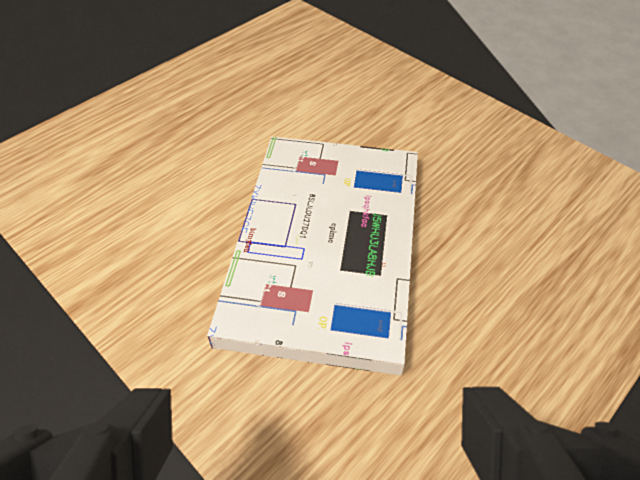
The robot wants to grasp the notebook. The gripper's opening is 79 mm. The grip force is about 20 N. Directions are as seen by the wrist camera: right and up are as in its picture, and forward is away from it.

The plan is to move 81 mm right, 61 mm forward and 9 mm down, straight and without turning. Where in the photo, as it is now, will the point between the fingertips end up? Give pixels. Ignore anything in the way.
(527, 388)

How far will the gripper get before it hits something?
All the way

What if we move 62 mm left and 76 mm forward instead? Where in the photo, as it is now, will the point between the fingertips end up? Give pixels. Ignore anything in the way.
(169, 356)

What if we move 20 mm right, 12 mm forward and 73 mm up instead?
(386, 157)

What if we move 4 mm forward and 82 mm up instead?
(317, 119)
